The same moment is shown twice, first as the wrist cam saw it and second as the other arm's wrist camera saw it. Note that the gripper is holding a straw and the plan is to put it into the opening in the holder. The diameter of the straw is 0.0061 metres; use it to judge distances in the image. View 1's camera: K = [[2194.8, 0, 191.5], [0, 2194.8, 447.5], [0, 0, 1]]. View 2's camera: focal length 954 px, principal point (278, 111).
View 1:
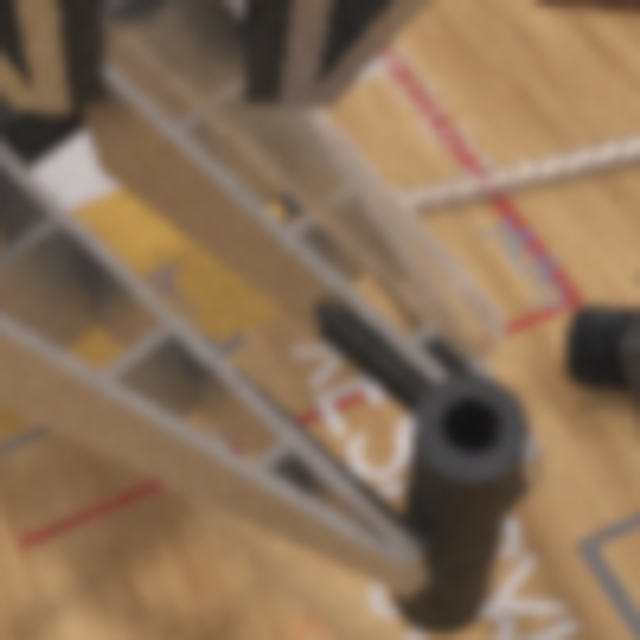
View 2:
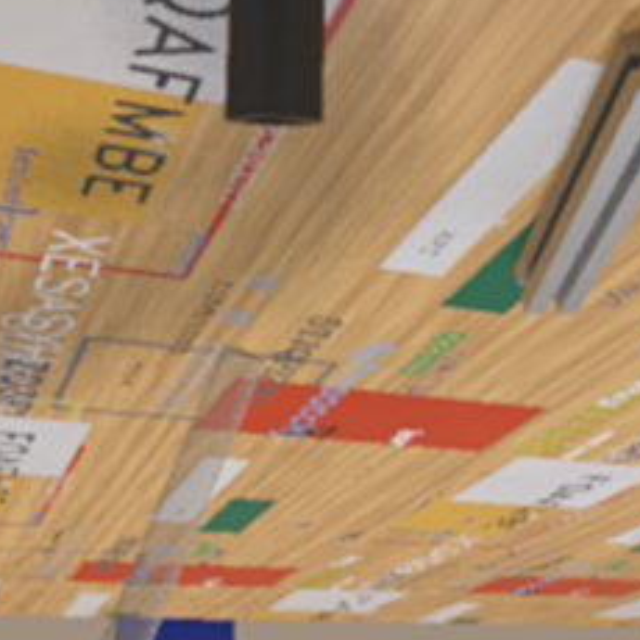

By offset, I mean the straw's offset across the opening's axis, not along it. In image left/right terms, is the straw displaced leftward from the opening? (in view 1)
Yes
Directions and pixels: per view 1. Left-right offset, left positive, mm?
1.2 mm
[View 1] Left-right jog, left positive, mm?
-1.2 mm
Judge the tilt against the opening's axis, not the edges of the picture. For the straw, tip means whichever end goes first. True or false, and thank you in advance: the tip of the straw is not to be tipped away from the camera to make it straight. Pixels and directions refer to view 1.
True
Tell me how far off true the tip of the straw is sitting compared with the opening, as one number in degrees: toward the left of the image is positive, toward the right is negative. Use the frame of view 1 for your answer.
-12.2°
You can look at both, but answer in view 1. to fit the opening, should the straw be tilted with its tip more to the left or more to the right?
left
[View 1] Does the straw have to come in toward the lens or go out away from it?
out
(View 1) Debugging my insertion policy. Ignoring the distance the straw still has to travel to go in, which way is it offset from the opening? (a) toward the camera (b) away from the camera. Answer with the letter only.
a
